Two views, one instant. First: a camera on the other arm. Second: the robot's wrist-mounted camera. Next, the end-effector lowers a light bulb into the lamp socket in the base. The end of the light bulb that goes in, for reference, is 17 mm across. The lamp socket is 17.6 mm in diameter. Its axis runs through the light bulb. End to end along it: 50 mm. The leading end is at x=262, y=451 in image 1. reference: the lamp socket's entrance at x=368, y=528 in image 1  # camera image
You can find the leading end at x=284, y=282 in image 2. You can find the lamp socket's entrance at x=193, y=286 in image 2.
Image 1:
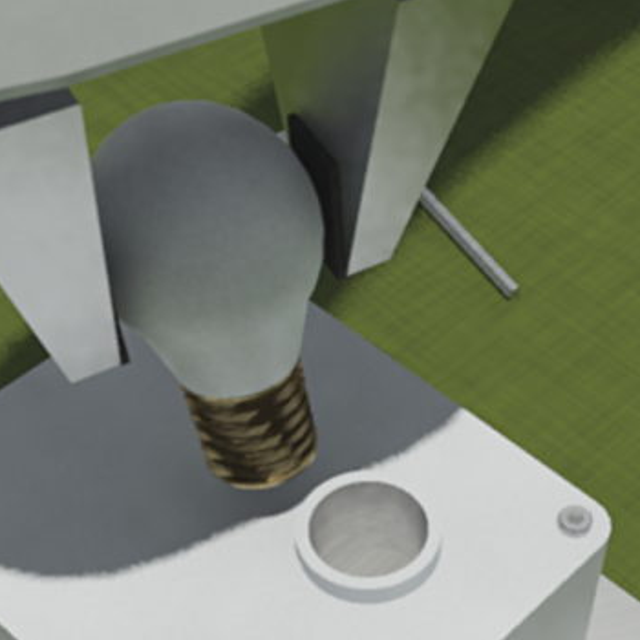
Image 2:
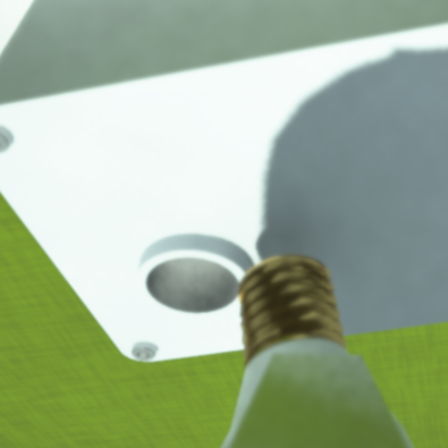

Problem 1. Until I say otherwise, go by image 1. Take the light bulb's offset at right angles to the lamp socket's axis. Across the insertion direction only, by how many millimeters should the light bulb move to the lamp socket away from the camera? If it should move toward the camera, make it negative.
-12.6 mm
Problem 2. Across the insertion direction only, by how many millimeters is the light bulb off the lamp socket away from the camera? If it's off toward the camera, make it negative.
+12.6 mm
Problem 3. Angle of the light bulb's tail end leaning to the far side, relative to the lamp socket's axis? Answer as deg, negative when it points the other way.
8
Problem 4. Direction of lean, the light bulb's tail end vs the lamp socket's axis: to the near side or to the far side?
Far side
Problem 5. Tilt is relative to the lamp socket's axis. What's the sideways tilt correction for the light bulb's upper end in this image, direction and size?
Right, 5°
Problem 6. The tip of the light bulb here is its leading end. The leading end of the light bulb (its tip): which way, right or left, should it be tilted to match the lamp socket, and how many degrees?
Left, 5°
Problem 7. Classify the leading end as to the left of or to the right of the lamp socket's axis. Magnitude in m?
Left, 0.0139 m
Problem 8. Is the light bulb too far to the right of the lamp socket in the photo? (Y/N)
N
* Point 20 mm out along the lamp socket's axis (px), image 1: x=362, y=435
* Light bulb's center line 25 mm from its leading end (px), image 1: x=223, y=306
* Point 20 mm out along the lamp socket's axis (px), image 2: x=176, y=387
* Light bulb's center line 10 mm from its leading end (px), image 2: x=292, y=331
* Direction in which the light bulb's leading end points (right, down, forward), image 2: [-0.18, -0.62, 0.76]
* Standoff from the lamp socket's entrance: 0.0043 m
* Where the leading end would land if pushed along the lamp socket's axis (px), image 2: x=285, y=263
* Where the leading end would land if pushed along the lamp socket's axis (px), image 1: x=266, y=470
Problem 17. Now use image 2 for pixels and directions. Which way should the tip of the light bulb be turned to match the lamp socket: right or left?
Right
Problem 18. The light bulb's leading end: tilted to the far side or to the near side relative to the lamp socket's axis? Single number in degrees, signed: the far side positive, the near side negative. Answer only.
2
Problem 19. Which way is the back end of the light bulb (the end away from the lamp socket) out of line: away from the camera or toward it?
Toward it
